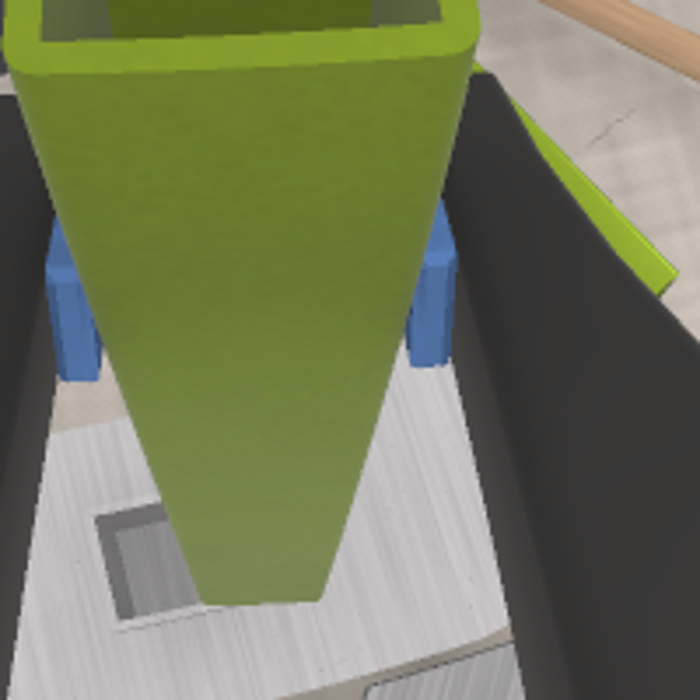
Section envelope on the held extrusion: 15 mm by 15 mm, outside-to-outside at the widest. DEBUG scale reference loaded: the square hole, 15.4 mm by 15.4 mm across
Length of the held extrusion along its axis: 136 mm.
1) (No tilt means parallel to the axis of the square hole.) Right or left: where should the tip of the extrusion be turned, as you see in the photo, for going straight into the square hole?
right
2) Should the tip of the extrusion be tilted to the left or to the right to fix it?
The tip should be tilted to the right.
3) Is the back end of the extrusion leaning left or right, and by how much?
Right, 3°
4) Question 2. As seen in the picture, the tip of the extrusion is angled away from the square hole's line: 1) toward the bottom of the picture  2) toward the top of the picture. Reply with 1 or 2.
1
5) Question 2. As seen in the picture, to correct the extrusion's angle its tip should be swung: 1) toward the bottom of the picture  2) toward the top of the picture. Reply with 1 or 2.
2
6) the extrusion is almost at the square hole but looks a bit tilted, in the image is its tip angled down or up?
its tip is angled down.
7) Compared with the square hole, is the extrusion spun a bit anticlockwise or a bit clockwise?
clockwise
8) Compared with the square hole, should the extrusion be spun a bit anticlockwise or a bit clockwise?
anticlockwise
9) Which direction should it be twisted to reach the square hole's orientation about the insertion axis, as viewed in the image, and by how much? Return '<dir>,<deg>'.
counterclockwise,13
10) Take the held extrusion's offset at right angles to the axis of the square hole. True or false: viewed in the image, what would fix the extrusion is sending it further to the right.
False
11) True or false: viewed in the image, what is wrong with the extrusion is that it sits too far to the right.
True
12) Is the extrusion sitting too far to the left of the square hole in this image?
No
